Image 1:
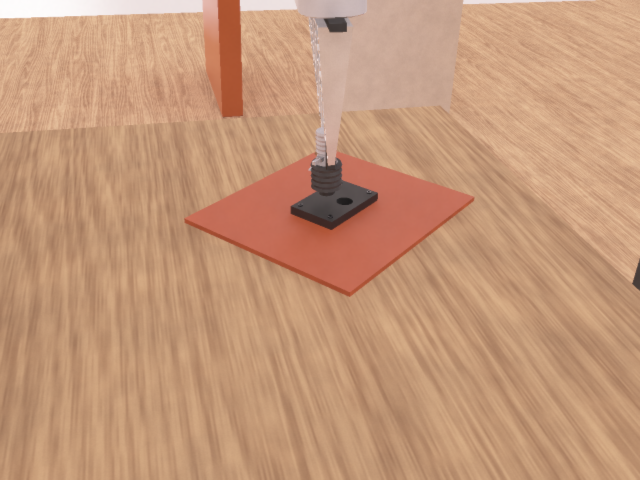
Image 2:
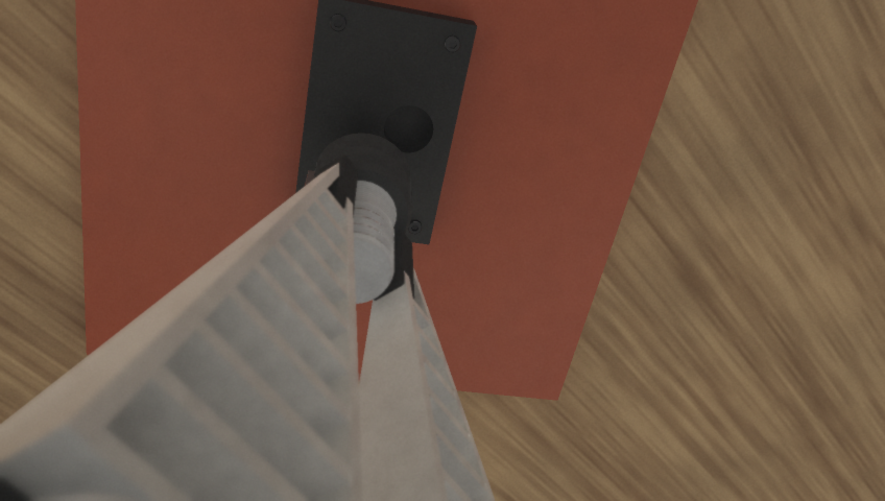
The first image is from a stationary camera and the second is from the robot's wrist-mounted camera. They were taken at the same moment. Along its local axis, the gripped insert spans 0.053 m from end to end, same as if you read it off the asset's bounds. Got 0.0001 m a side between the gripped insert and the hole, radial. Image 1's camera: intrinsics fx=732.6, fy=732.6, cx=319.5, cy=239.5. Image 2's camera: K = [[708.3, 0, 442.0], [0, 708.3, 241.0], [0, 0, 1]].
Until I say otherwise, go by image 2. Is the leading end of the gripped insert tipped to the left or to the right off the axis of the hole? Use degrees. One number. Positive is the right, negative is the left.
2
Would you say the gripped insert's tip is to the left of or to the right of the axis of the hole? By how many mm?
13 mm left
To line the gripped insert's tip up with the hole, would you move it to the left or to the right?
right
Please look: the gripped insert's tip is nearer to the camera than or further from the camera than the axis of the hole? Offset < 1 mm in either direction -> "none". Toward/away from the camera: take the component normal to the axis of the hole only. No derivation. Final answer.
further
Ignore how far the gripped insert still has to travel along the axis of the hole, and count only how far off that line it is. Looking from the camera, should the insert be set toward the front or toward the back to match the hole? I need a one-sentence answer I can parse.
It should be set toward the front.
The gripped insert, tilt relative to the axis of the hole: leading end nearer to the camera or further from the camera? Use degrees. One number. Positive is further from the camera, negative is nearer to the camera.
-1
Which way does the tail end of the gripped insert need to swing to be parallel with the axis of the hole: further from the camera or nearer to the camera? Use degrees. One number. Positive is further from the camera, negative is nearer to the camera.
-1
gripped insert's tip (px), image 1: (326, 192)
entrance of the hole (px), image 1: (344, 201)
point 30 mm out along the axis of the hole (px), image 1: (346, 167)
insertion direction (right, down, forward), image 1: [-0.03, 0.86, 0.51]
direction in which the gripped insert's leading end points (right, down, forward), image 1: [0.01, 0.86, 0.51]
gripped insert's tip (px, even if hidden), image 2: (363, 169)
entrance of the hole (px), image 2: (408, 129)
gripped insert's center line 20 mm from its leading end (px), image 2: (360, 201)
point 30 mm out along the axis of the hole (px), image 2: (415, 171)
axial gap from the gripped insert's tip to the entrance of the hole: 8 mm
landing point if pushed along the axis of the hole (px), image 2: (363, 158)
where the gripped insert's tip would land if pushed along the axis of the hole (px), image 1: (326, 201)
